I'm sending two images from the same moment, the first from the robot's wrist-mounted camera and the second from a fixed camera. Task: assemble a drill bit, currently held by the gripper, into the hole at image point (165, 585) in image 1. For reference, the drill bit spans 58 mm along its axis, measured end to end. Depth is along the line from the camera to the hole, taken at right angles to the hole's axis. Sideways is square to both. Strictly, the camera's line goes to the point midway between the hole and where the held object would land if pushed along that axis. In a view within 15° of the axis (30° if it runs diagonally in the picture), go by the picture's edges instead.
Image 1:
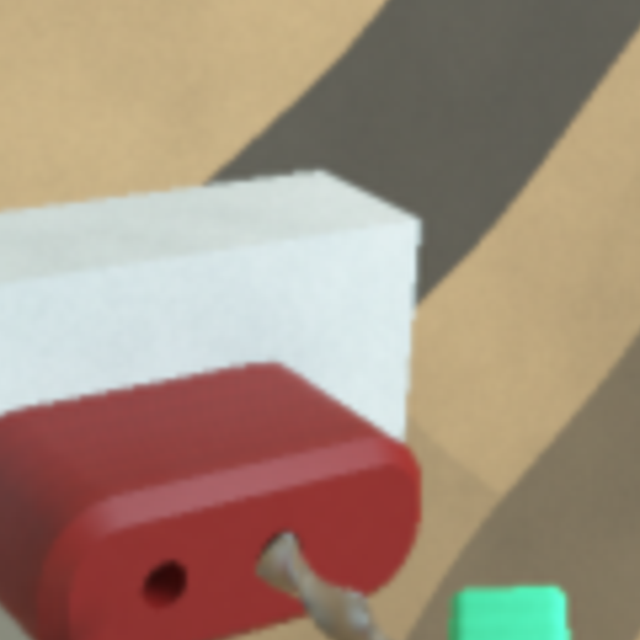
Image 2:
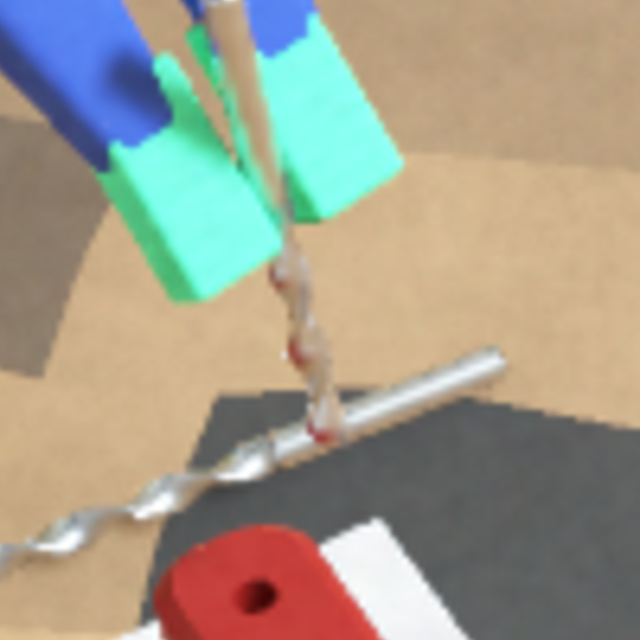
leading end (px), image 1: [274, 554]
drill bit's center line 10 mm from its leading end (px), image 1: [344, 615]
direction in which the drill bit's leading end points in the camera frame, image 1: [-0.59, -0.22, 0.78]
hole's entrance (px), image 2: [255, 596]
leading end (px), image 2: [329, 438]
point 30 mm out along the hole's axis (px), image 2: [204, 370]
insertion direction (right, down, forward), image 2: [0.07, 0.75, 0.65]
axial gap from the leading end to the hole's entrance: 15.9 mm
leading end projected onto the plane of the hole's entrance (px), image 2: [354, 556]
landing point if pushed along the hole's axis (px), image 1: [177, 474]

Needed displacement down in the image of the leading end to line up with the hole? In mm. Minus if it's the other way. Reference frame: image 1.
7.4

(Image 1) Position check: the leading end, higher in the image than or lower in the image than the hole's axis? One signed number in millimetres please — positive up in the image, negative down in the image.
7.4

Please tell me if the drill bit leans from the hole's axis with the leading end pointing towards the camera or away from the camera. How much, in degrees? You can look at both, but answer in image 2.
away, 1°
